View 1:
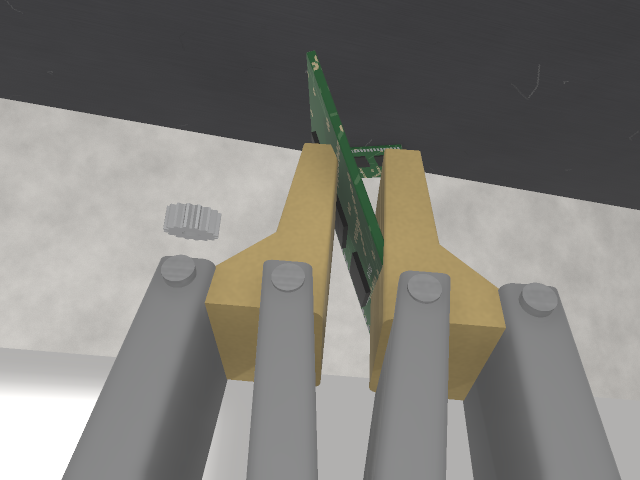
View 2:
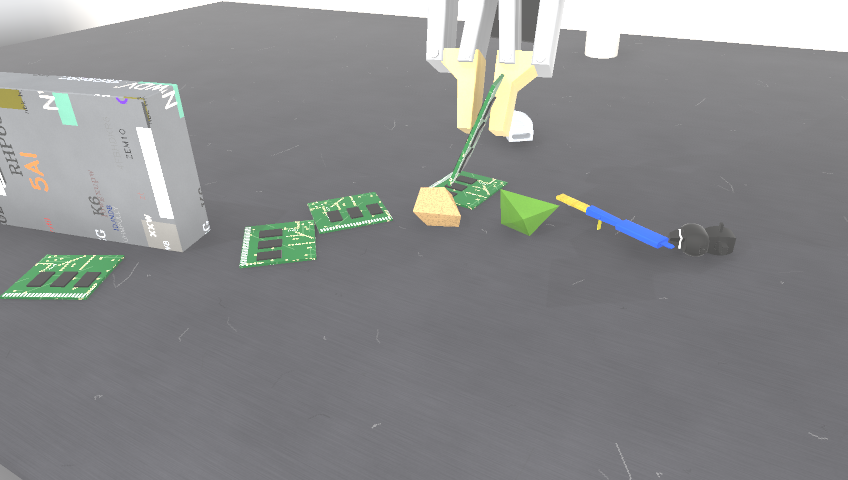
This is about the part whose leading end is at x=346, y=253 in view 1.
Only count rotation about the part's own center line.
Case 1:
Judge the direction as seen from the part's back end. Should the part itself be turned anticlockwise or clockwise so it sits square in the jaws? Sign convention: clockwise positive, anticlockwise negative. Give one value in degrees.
22

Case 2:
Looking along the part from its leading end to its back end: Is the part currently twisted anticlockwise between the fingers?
No
